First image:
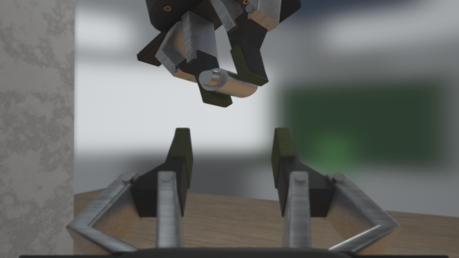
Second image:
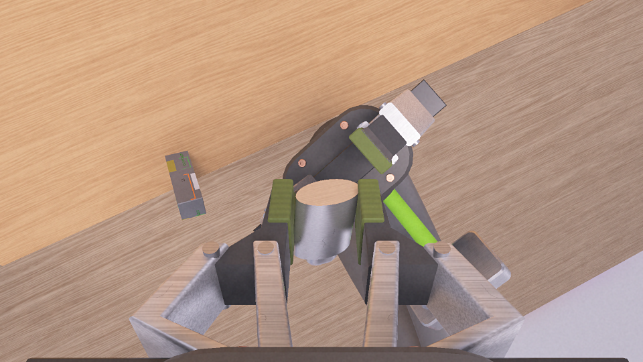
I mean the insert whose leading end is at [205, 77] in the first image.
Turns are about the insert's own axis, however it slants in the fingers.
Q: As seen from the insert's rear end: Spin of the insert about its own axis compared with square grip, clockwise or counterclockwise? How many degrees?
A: counterclockwise, 24 deg
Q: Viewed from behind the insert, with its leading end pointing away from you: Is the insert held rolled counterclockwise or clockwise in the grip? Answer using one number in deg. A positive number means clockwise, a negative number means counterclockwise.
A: -24
